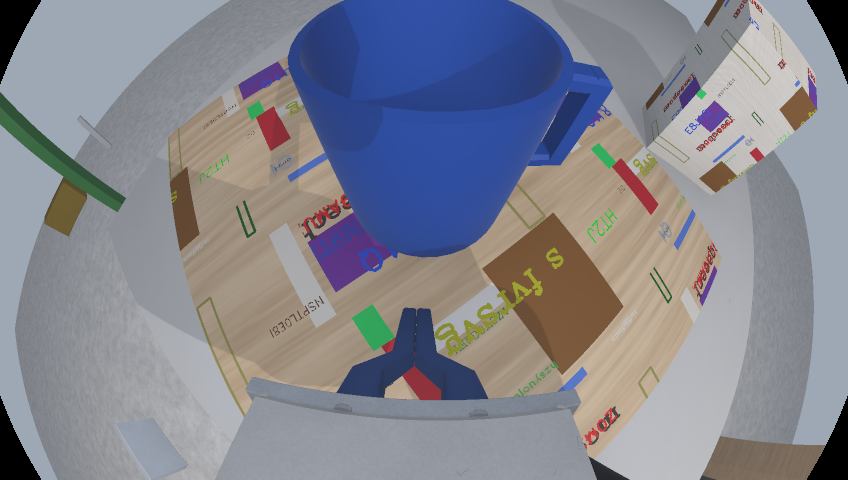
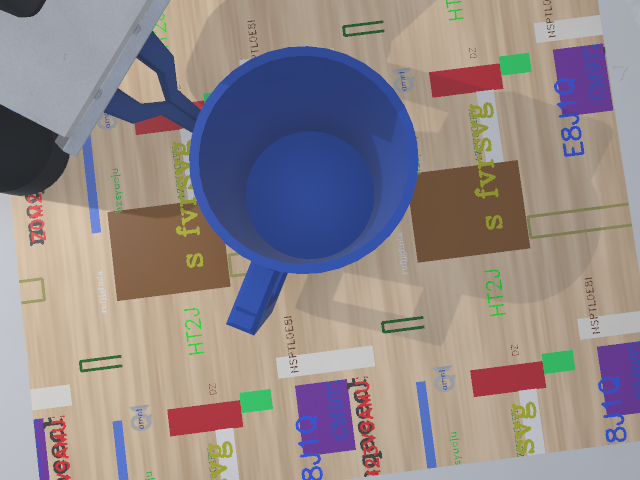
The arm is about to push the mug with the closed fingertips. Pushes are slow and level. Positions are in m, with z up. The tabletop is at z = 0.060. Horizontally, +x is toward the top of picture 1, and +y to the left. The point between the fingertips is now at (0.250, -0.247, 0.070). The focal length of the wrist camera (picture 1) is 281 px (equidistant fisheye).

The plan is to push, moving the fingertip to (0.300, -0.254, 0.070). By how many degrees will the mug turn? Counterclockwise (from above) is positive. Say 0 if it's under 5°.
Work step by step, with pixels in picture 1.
The push goes from (416, 317) to (433, 208).
In picture 1, it goes mostly up.
The center of mass is at (442, 135). Projected to the push's height, it's at (438, 171).
The push's line passes through the center of mass.
Pushing up, through the center of mass, slides it with almost no turn.
Answer: 0

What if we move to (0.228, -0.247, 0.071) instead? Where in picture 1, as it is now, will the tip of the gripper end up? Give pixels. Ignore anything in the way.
(416, 369)

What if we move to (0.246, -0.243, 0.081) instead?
(405, 326)

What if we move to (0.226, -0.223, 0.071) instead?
(358, 370)

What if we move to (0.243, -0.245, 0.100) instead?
(409, 331)
